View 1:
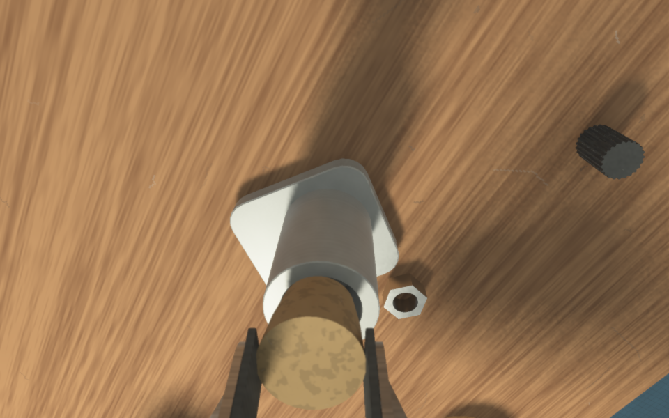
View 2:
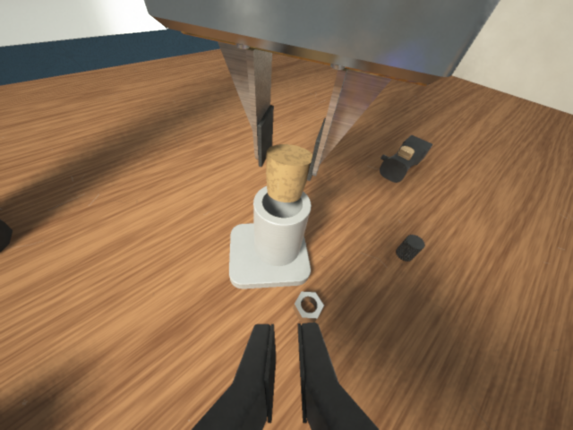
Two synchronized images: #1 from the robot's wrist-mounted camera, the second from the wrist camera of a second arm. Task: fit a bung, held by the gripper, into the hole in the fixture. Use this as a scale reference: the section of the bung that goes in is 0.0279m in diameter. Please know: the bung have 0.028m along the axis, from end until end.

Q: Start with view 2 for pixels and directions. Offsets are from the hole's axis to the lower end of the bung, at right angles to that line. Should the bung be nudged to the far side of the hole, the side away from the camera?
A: No
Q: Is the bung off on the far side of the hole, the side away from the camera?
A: Yes
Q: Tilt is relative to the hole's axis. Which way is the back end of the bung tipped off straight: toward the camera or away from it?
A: The back end is tipped away from the camera.
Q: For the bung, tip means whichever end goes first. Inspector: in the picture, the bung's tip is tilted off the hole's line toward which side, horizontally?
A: Left
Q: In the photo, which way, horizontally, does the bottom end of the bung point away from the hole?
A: Left
